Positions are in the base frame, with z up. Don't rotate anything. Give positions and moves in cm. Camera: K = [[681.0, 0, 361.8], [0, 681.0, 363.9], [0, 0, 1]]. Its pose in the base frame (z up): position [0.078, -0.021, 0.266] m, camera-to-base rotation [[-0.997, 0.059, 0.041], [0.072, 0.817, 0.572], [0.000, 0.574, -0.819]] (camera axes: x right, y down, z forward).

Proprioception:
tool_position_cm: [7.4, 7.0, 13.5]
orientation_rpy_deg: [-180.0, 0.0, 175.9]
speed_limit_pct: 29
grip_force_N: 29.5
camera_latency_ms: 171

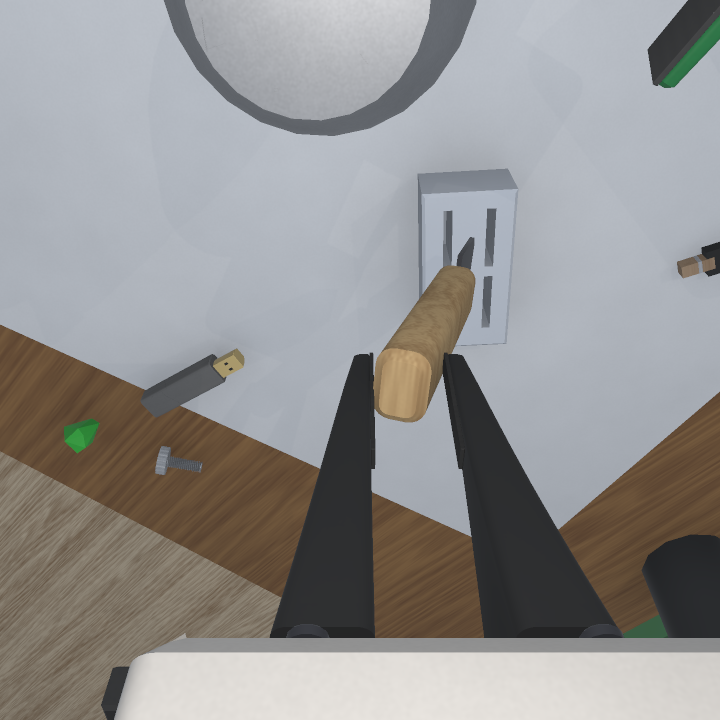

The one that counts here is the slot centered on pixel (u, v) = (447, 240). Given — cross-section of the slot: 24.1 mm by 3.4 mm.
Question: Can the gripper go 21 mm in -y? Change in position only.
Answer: [0.0, -2.1, 0.0]

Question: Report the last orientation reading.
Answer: [-180.0, 0.0, 175.9]

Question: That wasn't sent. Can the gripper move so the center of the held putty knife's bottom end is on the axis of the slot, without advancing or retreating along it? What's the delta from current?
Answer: [0.6, 0.0, 0.0]
